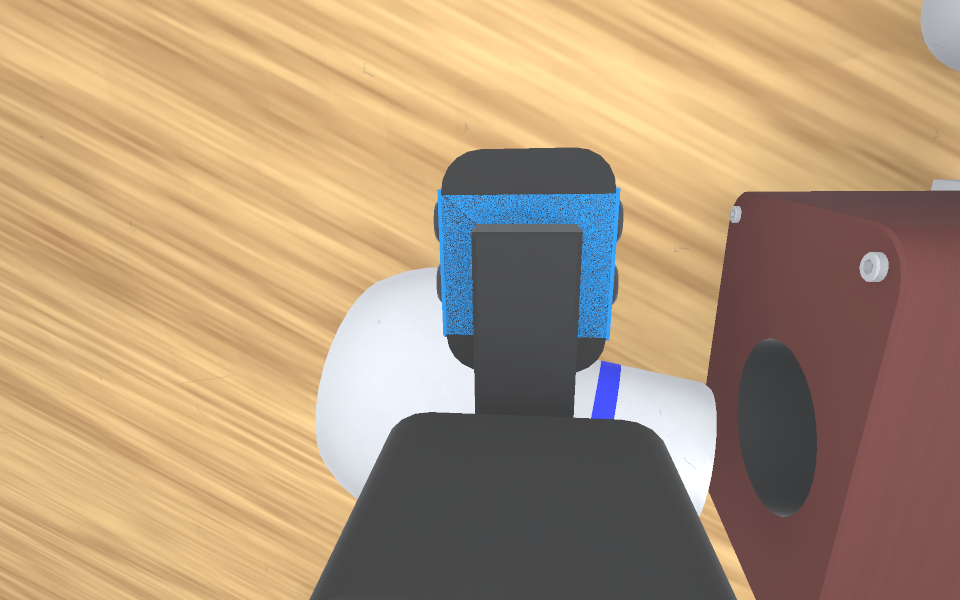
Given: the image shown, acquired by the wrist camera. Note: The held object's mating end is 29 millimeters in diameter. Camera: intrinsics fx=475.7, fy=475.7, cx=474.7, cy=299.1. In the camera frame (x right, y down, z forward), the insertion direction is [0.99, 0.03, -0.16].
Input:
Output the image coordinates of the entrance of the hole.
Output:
(770, 423)
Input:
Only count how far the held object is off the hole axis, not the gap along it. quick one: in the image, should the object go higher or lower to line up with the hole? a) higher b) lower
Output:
a
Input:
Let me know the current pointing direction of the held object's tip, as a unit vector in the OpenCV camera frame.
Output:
[0.95, 0.18, -0.26]
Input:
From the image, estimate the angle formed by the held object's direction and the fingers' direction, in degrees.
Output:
102
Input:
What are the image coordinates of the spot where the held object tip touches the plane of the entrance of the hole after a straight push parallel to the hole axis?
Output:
(768, 461)
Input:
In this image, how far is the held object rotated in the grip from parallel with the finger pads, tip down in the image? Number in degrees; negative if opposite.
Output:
7
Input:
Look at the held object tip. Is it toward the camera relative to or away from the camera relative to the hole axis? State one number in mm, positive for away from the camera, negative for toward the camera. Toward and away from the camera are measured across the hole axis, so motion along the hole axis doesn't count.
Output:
2.3
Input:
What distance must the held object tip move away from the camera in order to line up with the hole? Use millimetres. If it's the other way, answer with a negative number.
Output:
-2.3
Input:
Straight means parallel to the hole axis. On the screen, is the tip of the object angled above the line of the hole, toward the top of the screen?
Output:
No
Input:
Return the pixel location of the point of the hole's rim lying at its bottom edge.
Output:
(777, 515)
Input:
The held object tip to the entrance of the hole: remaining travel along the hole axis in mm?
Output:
13.2 mm
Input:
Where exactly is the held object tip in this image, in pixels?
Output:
(695, 455)
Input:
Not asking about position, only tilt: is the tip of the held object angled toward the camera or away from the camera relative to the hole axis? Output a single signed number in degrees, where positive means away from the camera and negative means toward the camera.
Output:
-4
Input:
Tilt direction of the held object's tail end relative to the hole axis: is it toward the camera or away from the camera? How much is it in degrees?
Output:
4 degrees away
